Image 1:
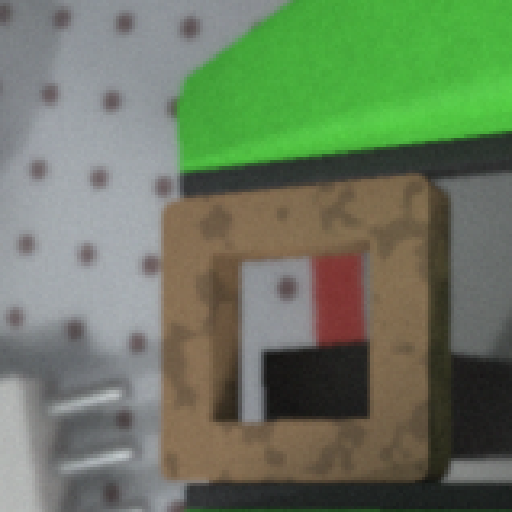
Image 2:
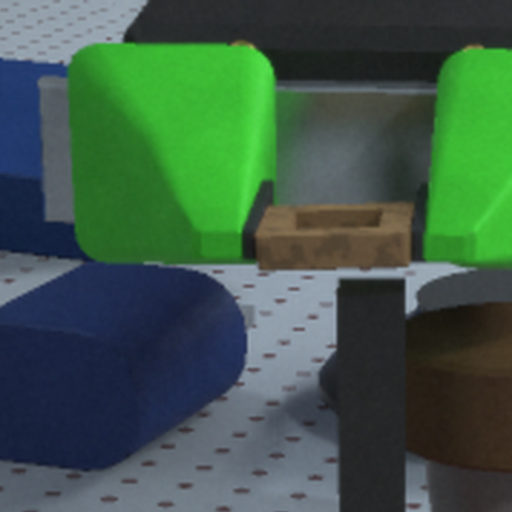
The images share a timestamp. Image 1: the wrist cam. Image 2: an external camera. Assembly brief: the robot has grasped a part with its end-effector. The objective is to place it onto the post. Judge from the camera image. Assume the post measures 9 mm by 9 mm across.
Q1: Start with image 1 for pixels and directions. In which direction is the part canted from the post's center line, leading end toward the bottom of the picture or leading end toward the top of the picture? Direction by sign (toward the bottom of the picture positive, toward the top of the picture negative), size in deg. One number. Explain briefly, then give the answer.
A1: Leading end at [316, 340]
10 mm back along its center line: [251, 324]
If it were straight, that would be at [247, 331]
The difference has a component of 6.7 px toward the top of the picture
At about 15.62 px/mm, that's 6.7 / 15.62 = 0.4 mm
Its rear end leans asin(0.4 / 10) = 2° that way, so its leading end points toward the bottom of the picture
Answer: 2

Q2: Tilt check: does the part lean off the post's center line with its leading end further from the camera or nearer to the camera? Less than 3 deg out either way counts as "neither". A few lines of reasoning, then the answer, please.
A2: If it were straight, the part would be seen about 27° from end-on
It's seen about 25° from end-on
Its rear end leans 27 - 25 = 2° nearer to the camera, so its leading end points further from the camera
Answer: neither

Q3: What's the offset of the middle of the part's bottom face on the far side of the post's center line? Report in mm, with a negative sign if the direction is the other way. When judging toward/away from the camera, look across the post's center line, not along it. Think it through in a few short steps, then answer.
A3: Image 1: leading end at [316, 340], post at [316, 405]
Image 2: leading end at [338, 253], post at [371, 286]
Let g be the gap along the axis, d the offset away from image 1's camera, and s the offset downward in image 1
s ≈ -4.7 mm
In image 1 it looks 0.2 mm out along the axis: 0.44 g + 0.9 d + 0.05 s = 0.2
In image 2 it looks 4.3 mm out along the axis: 0.97 g - 0.25 d - 0.04 s = 4.3
Solving: g = 3.9 mm, d = -1.4 mm
Answer: -1.4
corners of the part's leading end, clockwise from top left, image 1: [193, 212], [451, 186], [452, 481], [192, 482]
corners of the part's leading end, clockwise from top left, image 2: [269, 239], [416, 235], [410, 268], [256, 272]
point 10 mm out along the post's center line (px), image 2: [370, 211]
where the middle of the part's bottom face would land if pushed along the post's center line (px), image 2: [338, 282]
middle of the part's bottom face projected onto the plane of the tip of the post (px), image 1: [339, 343]
